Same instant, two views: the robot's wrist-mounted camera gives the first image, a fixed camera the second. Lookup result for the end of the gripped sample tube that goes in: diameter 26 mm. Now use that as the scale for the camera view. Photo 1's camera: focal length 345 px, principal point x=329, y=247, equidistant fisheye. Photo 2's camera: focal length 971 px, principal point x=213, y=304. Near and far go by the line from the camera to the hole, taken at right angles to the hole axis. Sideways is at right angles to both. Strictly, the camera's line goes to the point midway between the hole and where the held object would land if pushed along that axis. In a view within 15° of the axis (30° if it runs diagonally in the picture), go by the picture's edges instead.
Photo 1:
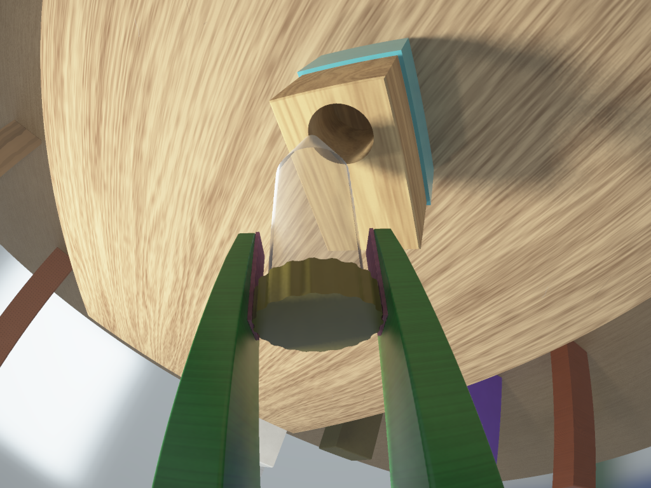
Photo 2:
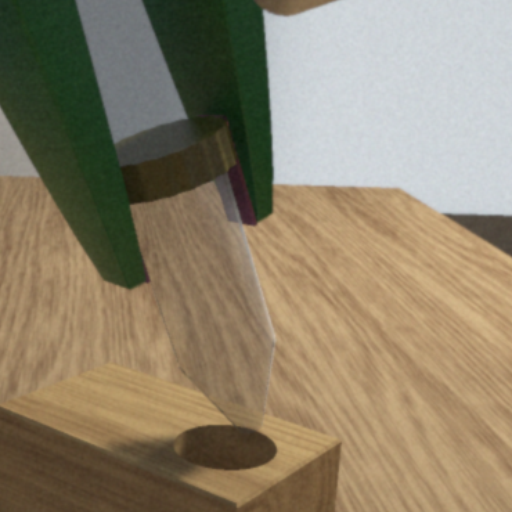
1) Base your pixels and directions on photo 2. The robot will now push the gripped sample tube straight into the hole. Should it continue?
No. Swing the gripped sample tube's rear end 19 degrees right and 8 degrees farther from the camera, pivoting on its leading end. Shift the gripped sample tube 6 mm left and 10 mm closer to the camera. Then guide it straight in.

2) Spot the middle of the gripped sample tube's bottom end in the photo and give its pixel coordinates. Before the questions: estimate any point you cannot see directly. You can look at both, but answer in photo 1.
x=311, y=141

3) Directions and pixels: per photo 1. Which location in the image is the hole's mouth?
x=340, y=134

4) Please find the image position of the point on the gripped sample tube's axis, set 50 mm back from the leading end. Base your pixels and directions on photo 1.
x=314, y=234

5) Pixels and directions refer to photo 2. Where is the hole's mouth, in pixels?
x=225, y=446

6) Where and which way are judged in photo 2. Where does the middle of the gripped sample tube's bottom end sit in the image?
x=250, y=426

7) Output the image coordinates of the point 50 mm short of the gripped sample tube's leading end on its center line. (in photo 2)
x=197, y=258

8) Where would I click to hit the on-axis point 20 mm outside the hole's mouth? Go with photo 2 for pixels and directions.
x=229, y=373

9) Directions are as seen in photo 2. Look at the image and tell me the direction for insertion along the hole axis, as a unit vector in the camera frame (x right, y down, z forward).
[-0.05, 0.95, 0.30]

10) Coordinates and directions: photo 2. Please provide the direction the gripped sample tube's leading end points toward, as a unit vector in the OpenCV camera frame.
[0.28, 0.88, 0.39]

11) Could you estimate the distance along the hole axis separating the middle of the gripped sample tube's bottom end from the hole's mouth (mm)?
1 mm

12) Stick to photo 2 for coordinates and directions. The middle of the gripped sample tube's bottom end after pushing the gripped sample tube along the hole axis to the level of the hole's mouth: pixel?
x=250, y=431

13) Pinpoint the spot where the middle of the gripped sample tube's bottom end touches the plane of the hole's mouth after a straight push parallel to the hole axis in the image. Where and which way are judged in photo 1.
x=312, y=140
